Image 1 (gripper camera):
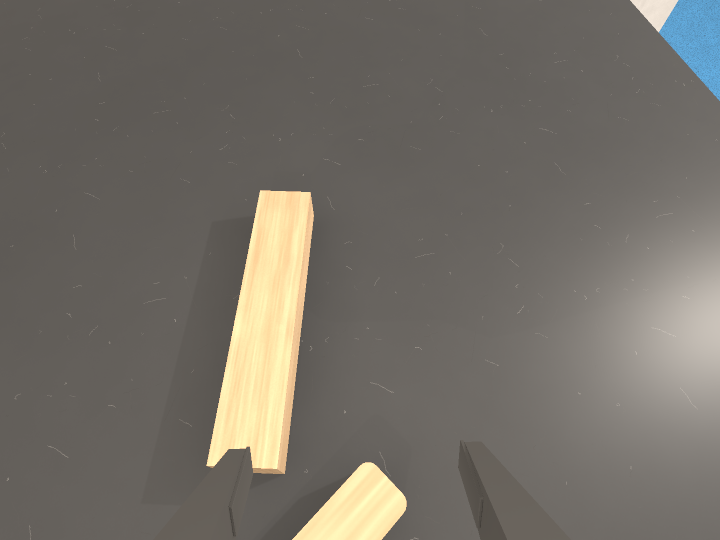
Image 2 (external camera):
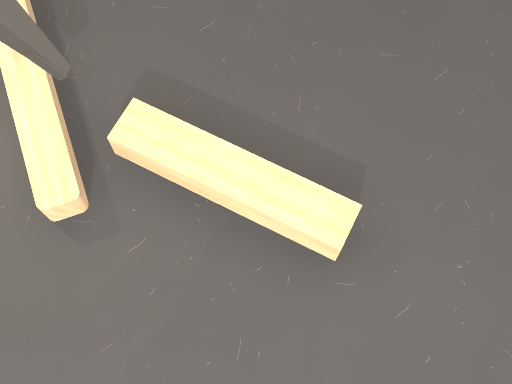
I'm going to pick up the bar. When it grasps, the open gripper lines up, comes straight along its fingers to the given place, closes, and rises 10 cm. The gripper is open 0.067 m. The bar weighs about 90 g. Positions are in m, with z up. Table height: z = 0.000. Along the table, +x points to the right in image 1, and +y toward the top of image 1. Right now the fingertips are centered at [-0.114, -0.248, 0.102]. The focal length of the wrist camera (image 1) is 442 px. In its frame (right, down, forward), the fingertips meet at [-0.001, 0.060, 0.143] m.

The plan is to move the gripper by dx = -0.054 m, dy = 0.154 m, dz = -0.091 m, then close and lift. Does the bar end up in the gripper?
Yes.

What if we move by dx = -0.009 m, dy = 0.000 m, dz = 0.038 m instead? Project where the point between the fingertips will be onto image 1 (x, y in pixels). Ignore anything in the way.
[320, 436]

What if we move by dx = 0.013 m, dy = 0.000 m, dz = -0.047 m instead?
[387, 471]

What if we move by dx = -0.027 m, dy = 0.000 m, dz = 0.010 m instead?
[268, 452]

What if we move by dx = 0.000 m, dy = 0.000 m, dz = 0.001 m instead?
[355, 456]
